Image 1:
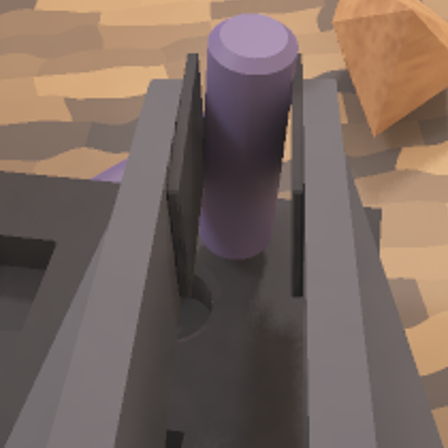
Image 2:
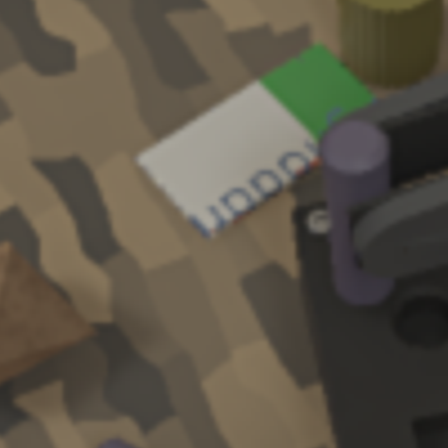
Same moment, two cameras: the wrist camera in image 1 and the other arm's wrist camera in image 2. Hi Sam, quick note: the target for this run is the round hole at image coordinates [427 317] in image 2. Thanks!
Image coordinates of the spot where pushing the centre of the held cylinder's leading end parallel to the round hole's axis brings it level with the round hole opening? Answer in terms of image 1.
(236, 246)

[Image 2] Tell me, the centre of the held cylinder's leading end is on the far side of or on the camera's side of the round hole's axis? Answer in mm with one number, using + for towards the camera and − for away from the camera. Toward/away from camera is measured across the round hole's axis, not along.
-5.6

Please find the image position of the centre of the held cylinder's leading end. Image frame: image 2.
(364, 285)

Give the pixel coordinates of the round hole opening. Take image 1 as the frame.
(172, 299)

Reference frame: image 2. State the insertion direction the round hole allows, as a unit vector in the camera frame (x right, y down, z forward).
[-0.03, 0.40, 0.91]

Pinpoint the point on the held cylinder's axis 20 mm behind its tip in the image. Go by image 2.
(360, 222)

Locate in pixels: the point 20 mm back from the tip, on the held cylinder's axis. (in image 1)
(243, 151)

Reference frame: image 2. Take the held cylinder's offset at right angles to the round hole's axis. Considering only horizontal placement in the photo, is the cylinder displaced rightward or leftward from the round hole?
It's displaced leftward.

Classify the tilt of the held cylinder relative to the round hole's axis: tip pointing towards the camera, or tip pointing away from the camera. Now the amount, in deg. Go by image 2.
6° towards

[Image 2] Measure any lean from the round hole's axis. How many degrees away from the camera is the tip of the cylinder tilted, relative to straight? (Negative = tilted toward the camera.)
-6°

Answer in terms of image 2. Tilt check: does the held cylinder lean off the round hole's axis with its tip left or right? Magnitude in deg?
1° right

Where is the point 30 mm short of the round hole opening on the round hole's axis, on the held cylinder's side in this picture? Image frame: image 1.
(151, 170)

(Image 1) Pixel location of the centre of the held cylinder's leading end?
(235, 233)

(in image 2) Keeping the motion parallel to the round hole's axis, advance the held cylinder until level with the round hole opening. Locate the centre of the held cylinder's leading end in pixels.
(365, 293)
